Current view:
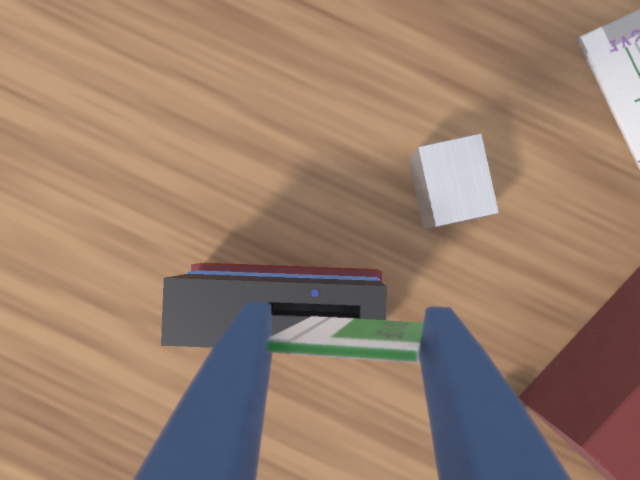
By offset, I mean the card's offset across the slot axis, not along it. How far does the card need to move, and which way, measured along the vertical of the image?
1 mm toward the bottom
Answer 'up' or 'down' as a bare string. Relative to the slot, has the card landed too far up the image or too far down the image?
up
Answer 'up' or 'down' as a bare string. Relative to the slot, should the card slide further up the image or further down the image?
down
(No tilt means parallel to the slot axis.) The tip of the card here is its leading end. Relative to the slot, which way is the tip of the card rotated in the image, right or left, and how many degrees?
Right, 11.6 degrees
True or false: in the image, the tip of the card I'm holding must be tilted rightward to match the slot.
False
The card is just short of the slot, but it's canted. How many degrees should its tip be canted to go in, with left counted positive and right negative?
+11.6°
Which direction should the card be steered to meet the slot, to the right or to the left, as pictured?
It should be steered to the left.
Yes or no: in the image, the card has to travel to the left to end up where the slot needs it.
Yes
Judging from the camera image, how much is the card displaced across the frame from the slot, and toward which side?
12 mm toward the right
